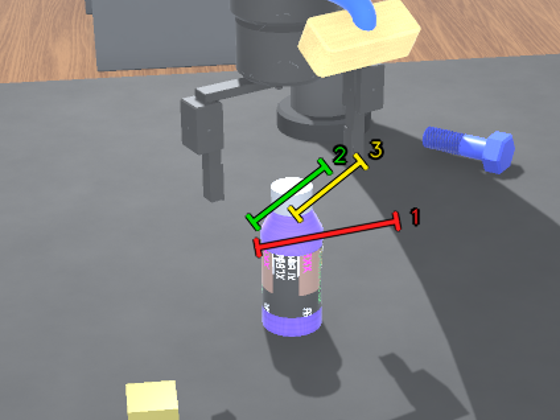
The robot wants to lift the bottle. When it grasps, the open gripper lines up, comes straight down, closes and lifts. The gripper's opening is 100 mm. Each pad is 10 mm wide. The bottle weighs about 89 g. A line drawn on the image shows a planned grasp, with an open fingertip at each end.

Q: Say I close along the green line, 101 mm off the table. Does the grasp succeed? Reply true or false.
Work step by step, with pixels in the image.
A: Open fingertips: (253, 222) and (325, 166)
Way in: clear.
The fingers overlap it by 5 mm from their tips.
Width at the pads: 27 mm
Once gripped, the pads press on it head-on.
Weight: about 89 g
Center of mass: (291, 263), 1 mm horizontally from the middle of where it's gripped
The pads can hold that.
Answer: true
